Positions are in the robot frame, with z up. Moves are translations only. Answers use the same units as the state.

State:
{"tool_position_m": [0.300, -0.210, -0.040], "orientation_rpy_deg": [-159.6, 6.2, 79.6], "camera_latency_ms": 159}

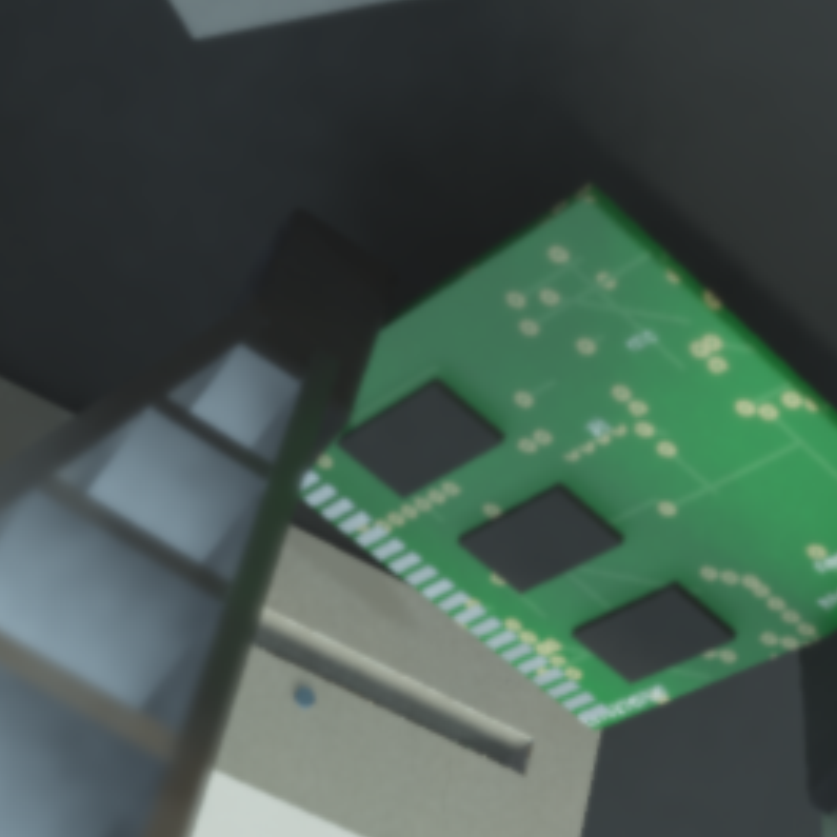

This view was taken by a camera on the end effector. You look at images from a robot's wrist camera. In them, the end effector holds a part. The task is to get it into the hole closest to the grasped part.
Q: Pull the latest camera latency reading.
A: 159 ms
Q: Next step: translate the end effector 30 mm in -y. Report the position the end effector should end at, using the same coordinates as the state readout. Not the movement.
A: [0.300, -0.240, -0.040]
